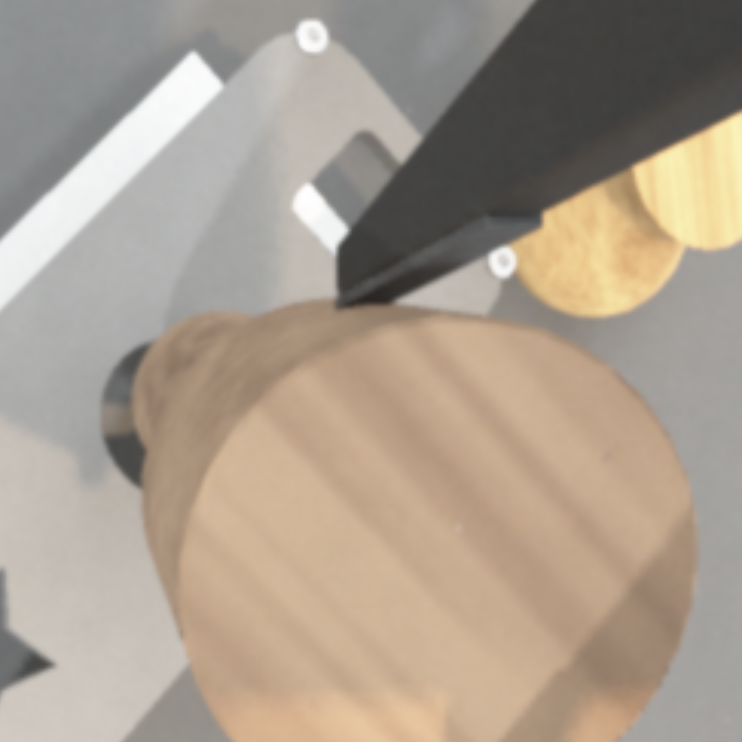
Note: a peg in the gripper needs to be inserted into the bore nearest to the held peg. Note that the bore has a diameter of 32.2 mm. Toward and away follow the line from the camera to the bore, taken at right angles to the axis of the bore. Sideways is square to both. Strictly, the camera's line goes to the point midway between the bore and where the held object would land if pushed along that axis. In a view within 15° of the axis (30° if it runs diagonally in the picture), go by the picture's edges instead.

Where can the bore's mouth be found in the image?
[179, 419]

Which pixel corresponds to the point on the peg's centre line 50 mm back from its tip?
[266, 439]

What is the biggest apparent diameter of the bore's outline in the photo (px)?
167 px

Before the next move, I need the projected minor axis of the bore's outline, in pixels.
152 px

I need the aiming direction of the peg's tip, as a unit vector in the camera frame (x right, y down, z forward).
[-0.06, -0.25, 0.97]

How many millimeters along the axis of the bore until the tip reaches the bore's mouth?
16.4 mm

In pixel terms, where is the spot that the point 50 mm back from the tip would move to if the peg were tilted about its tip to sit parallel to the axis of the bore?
[357, 342]

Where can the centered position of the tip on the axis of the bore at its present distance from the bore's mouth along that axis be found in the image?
[212, 405]

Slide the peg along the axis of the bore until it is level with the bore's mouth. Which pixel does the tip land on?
[185, 413]

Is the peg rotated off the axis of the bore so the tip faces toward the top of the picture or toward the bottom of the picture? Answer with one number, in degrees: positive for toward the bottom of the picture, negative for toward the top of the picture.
-9

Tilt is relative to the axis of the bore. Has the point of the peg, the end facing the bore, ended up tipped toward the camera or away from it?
Away from it

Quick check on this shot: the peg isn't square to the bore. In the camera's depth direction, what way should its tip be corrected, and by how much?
Toward the camera, 20°

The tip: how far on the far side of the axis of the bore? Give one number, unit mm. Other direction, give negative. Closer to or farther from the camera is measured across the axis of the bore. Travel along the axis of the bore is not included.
1.6
